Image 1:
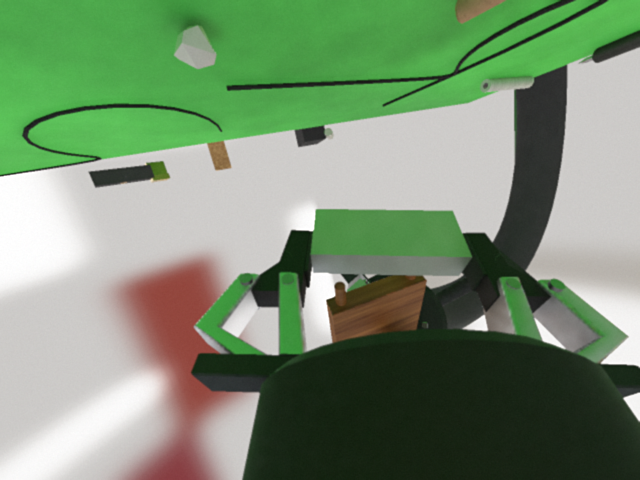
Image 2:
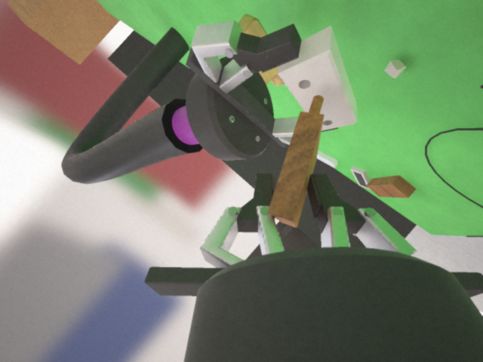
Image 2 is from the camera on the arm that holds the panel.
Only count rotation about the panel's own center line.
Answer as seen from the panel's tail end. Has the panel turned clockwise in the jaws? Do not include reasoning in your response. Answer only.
No

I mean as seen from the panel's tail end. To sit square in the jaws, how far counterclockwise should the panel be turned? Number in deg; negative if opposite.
-14
